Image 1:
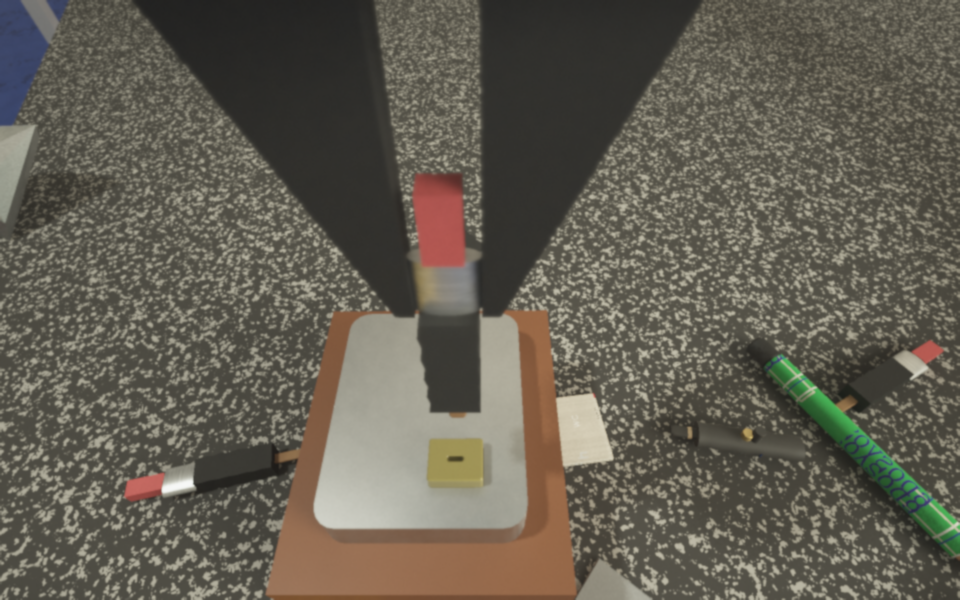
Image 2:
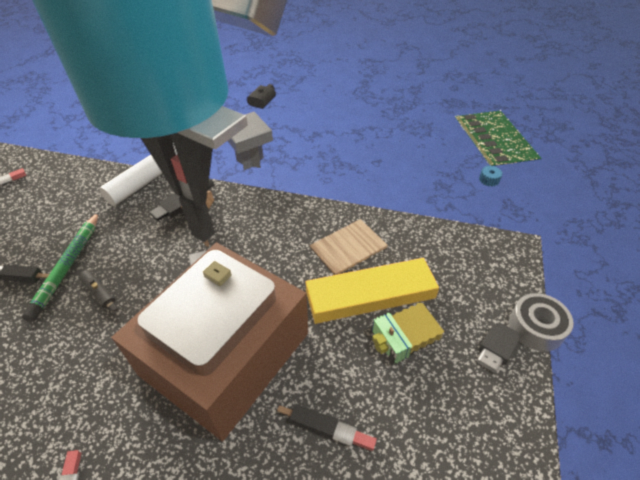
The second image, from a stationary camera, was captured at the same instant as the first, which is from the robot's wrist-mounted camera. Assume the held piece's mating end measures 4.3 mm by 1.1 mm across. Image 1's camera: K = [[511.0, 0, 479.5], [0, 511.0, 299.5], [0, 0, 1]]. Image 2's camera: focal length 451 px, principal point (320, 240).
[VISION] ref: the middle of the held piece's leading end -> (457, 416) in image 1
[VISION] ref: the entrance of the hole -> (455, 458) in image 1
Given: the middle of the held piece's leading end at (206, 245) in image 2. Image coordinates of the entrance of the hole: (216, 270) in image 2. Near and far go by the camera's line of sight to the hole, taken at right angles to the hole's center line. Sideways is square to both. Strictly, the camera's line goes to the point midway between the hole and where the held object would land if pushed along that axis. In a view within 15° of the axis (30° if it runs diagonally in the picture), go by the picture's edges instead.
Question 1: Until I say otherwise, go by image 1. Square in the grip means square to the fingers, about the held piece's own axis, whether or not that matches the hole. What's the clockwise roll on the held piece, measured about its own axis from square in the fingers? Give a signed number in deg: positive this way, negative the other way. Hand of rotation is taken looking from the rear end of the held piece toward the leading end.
0

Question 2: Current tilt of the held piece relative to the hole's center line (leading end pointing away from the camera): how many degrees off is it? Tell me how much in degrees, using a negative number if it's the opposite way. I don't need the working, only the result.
-1

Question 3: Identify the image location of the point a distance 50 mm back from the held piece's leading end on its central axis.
(446, 277)

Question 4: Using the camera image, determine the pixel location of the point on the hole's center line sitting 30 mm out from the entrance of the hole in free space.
(448, 407)

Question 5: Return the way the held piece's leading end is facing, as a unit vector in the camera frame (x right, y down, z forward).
[0.01, 0.65, 0.76]

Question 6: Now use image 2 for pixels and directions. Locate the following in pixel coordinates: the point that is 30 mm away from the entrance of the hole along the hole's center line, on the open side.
(207, 241)

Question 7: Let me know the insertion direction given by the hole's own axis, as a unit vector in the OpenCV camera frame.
[0.01, 0.67, 0.74]

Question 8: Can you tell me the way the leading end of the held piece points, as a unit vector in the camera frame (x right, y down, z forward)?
[0.02, 0.67, 0.75]

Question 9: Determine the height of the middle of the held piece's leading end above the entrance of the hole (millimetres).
25 mm

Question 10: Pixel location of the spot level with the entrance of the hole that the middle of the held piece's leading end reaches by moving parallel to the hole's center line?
(214, 269)

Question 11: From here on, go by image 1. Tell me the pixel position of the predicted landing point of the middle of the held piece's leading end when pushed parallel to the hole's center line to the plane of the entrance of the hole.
(462, 457)
